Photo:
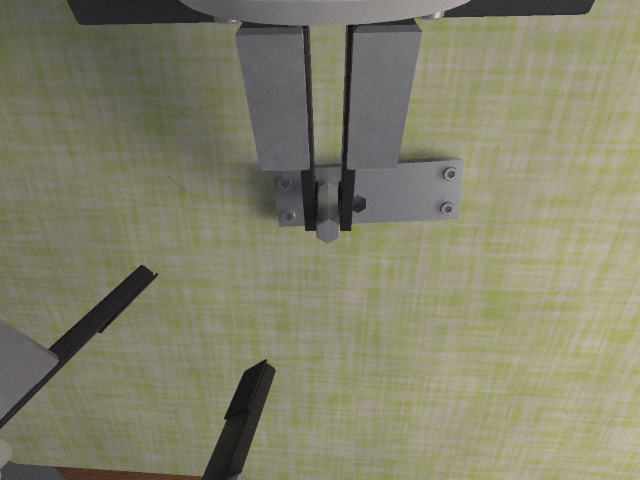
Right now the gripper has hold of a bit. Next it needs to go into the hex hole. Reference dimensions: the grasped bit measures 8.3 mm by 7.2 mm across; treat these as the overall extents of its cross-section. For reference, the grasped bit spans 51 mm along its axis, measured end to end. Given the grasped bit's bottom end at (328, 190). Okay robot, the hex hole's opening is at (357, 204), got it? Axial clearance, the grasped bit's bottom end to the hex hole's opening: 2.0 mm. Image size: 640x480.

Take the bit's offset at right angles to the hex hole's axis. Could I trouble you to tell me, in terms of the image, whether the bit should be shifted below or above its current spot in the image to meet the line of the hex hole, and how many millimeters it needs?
Below, 6.3 mm
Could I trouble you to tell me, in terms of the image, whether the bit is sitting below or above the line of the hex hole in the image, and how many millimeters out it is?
Above, 6.3 mm
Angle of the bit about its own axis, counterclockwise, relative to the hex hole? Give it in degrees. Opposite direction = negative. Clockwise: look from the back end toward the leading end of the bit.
-3
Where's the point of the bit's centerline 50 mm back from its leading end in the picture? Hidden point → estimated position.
(328, 230)
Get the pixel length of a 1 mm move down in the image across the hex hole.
2.1
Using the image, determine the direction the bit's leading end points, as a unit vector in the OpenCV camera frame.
[0.03, -0.40, 0.92]
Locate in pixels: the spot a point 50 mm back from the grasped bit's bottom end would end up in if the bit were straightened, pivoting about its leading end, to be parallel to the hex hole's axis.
(323, 227)
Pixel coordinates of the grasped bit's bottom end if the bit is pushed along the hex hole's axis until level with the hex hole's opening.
(328, 189)
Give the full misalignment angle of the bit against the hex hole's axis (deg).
2°
